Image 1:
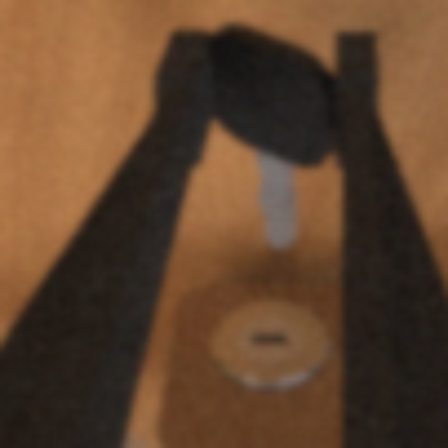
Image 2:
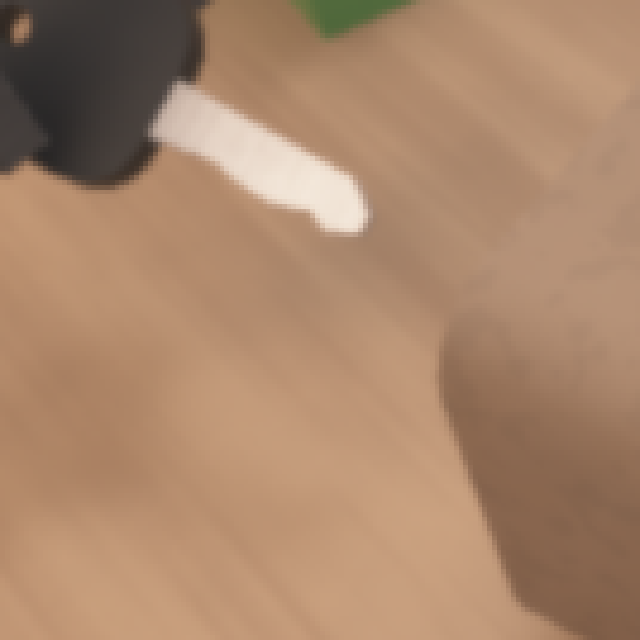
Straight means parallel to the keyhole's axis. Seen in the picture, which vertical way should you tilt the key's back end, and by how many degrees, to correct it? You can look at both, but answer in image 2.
Down, 5°
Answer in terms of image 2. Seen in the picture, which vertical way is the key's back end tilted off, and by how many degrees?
Up, 5°
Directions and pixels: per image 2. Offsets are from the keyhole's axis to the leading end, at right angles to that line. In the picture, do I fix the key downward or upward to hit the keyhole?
Fix it downward in the picture.
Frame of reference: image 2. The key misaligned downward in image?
No
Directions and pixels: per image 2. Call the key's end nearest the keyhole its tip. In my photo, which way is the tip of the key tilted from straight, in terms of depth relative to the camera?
Away from the camera
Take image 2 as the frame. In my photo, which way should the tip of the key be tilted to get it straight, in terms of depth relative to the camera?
Toward the camera
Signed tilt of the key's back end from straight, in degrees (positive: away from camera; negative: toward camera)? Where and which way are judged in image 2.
-10°
